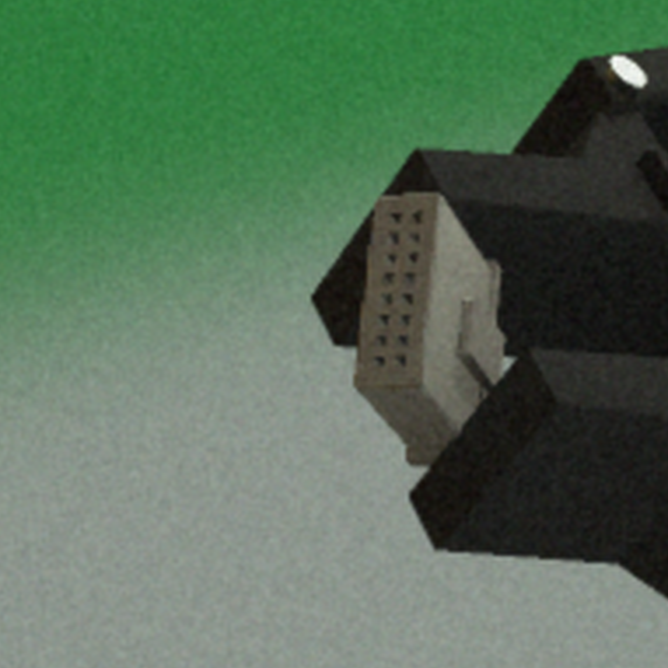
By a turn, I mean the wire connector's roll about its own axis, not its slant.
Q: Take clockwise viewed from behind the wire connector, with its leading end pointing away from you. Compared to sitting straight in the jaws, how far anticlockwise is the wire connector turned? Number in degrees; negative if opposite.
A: 32
